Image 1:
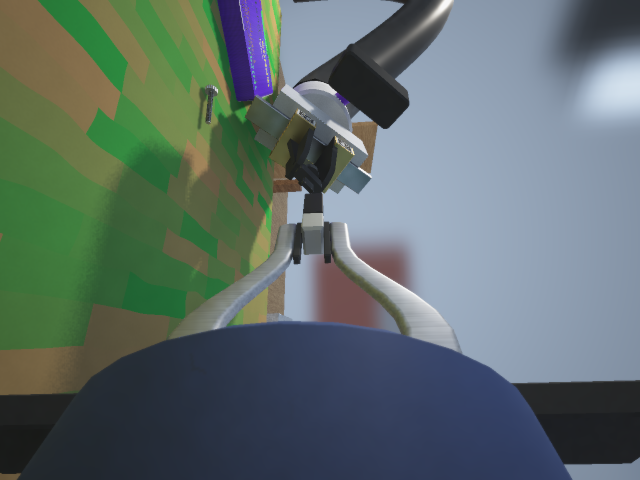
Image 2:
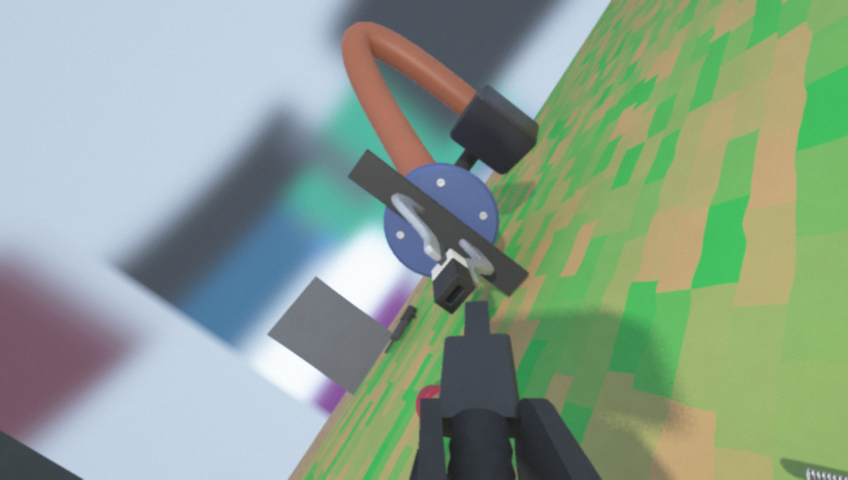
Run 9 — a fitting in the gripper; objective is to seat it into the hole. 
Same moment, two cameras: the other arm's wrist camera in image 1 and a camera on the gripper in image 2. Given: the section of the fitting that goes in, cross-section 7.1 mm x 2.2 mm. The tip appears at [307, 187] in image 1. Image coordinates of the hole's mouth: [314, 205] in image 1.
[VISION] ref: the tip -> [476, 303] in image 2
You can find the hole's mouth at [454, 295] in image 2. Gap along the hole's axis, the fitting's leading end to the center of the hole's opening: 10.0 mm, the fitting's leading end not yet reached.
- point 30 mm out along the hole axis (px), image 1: [315, 181]
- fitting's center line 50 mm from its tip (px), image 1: [309, 174]
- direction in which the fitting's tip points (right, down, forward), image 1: [0.01, 0.34, -0.94]
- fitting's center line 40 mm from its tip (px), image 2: [479, 426]
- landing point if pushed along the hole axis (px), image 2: [471, 290]
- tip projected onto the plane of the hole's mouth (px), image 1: [306, 196]
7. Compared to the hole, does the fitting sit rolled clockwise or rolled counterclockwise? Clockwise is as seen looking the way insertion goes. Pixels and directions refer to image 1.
clockwise
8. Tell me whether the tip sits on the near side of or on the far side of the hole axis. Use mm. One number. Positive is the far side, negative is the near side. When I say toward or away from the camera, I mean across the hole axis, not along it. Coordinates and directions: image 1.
-4.5
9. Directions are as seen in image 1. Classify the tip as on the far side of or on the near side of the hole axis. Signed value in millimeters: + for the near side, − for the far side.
4.5
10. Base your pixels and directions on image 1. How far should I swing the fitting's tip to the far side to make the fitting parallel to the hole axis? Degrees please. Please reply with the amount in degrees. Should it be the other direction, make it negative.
14
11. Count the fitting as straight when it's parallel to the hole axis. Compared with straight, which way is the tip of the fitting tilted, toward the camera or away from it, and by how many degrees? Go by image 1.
Toward the camera, 14°
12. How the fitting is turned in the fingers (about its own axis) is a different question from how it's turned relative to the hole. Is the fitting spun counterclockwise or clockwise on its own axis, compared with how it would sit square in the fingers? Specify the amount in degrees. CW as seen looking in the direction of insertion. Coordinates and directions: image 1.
counterclockwise, 11°
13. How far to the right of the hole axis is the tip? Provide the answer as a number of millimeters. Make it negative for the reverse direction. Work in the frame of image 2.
6.0
